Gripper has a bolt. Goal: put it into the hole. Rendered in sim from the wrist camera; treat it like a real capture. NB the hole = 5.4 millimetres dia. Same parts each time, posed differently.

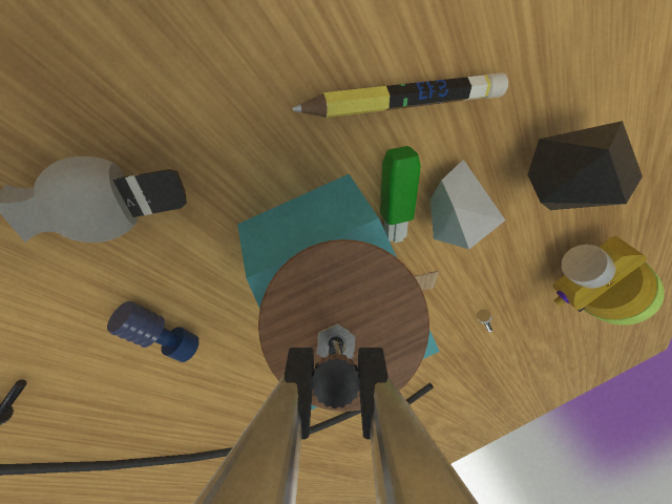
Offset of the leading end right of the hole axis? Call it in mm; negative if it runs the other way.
0.0

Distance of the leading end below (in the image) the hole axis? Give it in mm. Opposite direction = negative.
0.0

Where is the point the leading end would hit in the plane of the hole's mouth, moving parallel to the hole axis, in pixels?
(335, 344)

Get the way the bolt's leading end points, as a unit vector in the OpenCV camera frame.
[0.00, 0.02, 1.00]

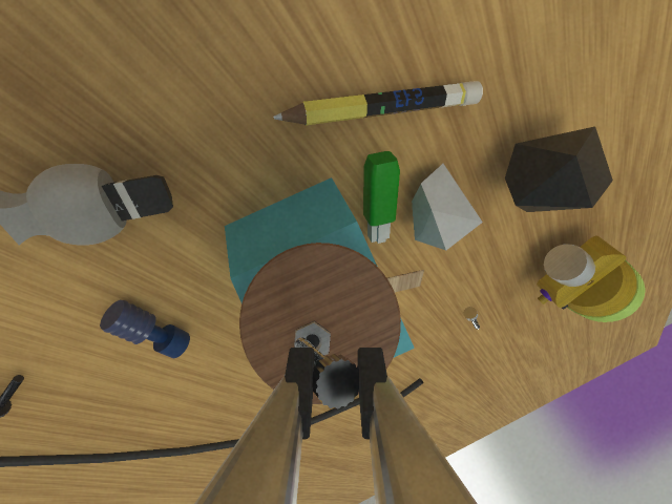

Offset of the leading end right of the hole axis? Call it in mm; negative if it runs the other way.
-2.9

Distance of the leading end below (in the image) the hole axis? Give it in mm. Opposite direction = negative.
-2.2

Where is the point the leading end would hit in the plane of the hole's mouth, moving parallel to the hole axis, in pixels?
(304, 336)

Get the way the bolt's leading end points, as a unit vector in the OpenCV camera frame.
[-0.37, -0.03, 0.93]

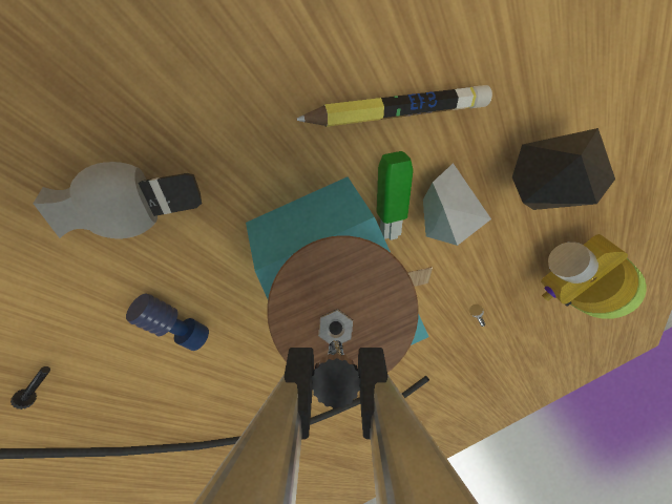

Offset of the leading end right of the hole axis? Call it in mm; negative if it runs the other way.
0.1

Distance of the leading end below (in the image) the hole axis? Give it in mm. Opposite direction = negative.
2.4

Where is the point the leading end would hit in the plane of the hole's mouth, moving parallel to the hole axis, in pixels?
(335, 334)

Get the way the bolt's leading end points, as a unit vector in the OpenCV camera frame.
[0.00, 0.02, 1.00]

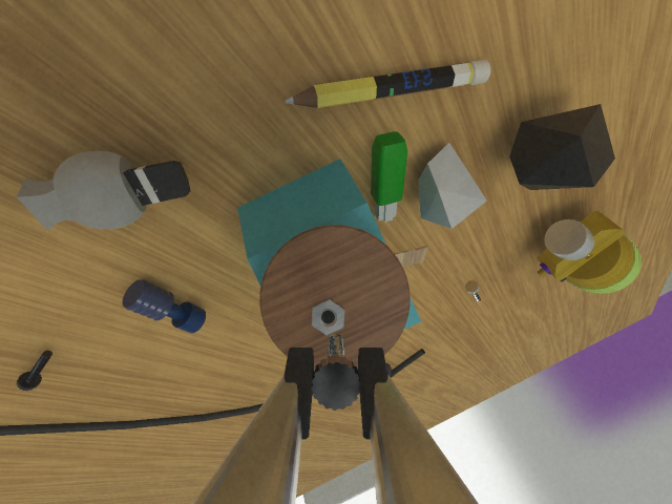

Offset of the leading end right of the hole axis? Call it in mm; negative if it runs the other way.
3.2

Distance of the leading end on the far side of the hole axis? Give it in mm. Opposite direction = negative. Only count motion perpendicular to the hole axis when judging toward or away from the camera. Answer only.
2.4

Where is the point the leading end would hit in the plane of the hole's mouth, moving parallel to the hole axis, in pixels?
(335, 324)

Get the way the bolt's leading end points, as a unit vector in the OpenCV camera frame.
[0.00, -0.07, 1.00]

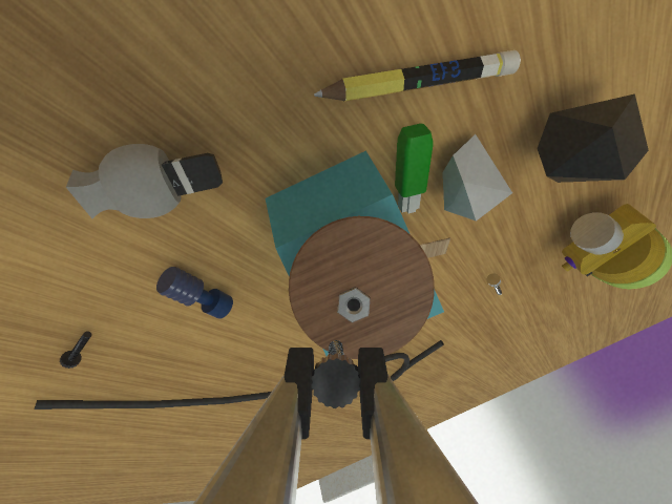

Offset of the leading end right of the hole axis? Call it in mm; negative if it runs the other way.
-5.5

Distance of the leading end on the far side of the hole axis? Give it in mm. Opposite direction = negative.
8.1

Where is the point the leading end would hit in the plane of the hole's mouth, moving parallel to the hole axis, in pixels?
(339, 323)

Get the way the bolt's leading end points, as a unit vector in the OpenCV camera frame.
[0.00, 0.02, 1.00]

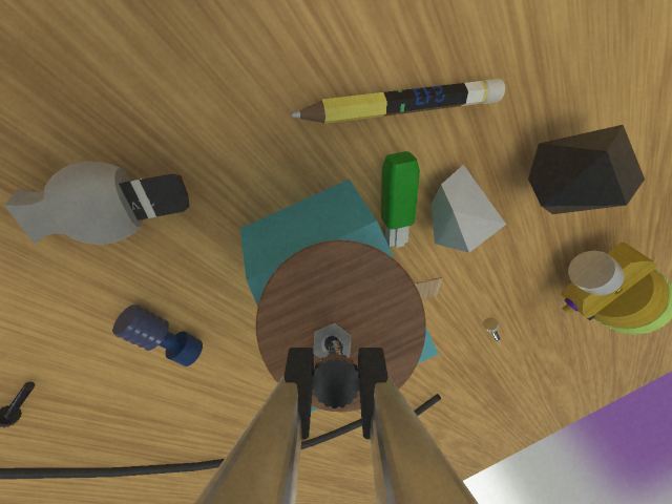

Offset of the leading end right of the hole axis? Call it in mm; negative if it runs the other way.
1.5

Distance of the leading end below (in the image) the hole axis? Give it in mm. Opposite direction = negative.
0.1

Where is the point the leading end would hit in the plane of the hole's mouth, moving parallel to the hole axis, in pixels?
(336, 344)

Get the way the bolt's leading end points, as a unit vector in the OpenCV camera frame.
[0.00, 0.02, 1.00]

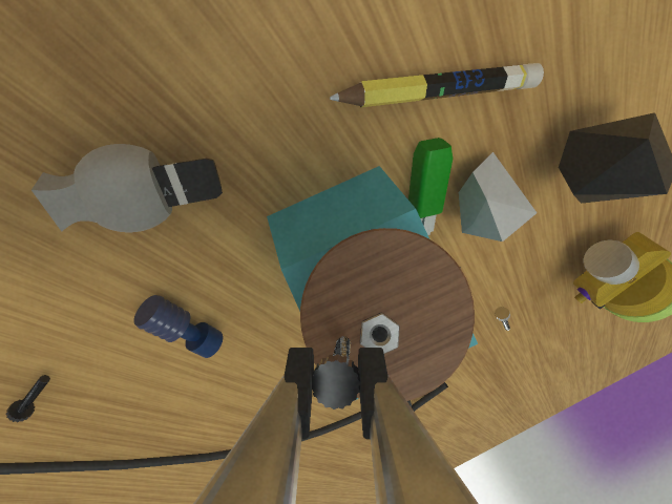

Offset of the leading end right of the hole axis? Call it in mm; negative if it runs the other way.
-12.4

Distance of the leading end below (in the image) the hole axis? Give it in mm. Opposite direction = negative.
2.7

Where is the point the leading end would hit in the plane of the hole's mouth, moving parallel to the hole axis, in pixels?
(343, 343)

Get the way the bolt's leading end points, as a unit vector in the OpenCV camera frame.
[0.08, -0.03, 1.00]

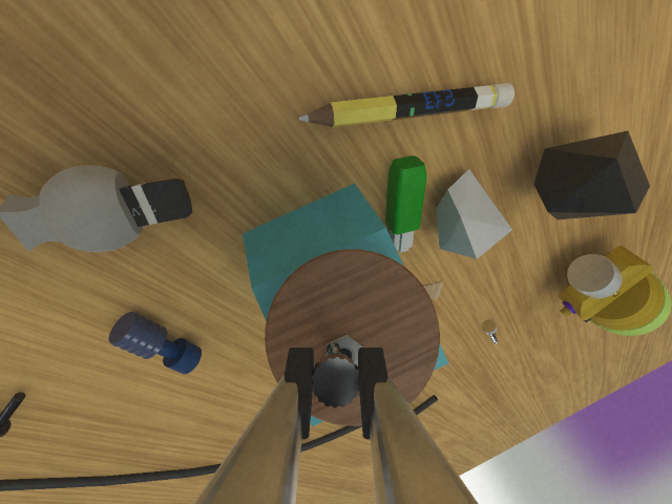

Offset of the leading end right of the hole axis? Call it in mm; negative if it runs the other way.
-3.8

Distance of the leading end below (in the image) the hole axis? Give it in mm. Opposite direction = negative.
-2.7

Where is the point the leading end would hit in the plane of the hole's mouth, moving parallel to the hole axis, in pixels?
(333, 348)

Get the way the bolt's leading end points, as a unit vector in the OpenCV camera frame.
[-0.03, 0.05, 1.00]
